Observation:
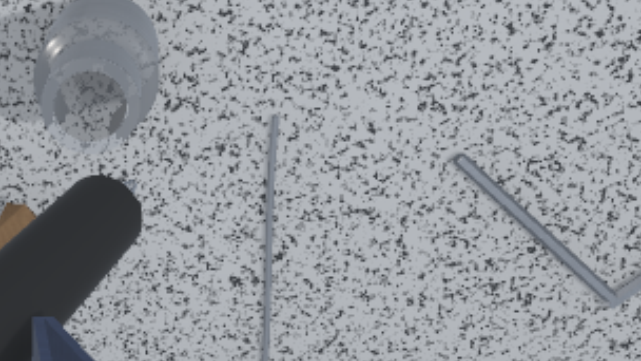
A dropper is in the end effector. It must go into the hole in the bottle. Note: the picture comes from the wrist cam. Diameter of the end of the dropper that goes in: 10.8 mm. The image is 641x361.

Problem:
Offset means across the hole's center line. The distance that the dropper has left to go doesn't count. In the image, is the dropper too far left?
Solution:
No
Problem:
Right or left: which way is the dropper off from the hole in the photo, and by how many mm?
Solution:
Right, 12.8 mm
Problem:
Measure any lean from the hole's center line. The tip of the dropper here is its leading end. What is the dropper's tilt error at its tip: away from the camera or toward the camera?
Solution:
The tip is off by 2° toward the camera.
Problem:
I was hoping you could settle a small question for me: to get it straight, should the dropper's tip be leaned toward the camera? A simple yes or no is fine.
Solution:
No
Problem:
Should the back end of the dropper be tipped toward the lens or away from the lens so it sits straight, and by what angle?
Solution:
Toward the lens, 2°
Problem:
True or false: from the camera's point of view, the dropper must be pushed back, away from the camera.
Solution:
False
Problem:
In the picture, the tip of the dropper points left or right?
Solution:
right
